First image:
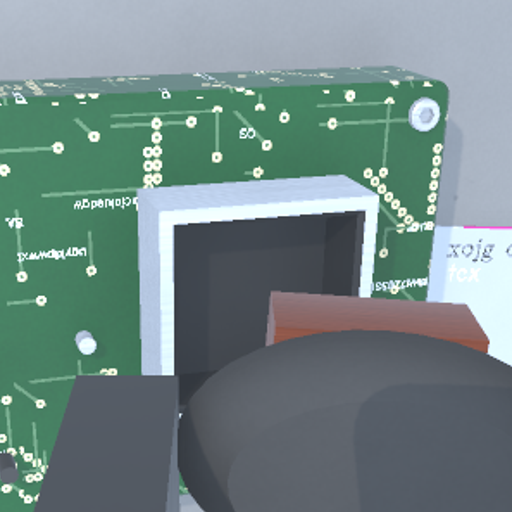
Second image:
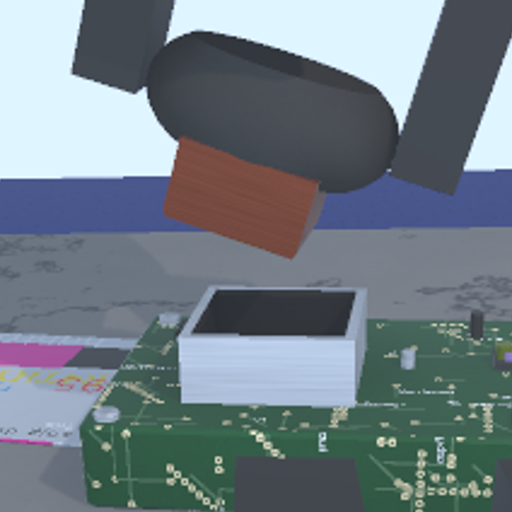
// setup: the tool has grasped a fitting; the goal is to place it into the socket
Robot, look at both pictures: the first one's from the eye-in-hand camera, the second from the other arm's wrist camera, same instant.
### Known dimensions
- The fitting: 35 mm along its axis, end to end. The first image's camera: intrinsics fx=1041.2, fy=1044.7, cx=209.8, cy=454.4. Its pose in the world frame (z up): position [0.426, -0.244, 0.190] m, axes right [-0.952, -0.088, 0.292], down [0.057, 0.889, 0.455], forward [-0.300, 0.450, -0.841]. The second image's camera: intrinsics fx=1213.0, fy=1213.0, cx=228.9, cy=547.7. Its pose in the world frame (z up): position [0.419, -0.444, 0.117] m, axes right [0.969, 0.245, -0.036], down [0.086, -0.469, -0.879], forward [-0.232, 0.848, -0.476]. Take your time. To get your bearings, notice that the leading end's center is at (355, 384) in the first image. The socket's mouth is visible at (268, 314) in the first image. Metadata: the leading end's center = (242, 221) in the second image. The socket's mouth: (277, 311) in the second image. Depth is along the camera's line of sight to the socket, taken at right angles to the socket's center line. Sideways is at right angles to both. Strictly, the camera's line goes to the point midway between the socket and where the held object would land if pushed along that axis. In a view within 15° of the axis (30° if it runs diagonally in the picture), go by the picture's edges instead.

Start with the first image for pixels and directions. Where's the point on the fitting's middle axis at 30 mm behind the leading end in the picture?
(380, 474)

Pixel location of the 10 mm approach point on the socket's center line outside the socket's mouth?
(289, 335)

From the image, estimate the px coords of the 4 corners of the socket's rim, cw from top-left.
(179, 230), (360, 216), (346, 387), (180, 408)

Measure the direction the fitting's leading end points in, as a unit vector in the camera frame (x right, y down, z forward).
[0.01, -0.46, 0.89]

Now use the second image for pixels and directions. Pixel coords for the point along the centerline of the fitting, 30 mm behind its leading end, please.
(280, 84)

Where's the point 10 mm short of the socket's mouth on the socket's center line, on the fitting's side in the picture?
(276, 267)

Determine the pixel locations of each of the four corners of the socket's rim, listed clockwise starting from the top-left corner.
(220, 290), (352, 292), (341, 335), (195, 332)

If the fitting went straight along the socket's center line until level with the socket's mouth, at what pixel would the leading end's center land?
(244, 303)

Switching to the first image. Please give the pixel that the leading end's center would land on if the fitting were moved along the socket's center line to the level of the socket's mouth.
(311, 342)

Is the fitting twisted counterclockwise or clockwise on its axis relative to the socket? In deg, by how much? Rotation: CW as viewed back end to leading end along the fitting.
Clockwise, 3°

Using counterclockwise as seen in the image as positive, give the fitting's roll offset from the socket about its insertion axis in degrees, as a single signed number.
-3

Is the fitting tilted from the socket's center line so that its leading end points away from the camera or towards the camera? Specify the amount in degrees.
Away, 13°

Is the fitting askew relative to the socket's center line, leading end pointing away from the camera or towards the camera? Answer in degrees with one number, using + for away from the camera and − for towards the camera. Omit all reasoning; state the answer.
13

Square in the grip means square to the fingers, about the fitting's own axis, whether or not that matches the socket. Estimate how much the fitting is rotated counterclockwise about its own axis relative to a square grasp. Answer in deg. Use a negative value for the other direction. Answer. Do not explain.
-3

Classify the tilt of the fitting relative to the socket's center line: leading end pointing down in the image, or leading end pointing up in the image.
Up

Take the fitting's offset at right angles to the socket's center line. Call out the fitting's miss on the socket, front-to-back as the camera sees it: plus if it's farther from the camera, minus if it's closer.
+10 mm

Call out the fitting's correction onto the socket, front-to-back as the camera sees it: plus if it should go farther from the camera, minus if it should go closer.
-10 mm

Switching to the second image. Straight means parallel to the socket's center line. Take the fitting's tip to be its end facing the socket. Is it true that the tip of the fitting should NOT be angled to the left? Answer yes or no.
yes

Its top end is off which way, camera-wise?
Toward the camera.
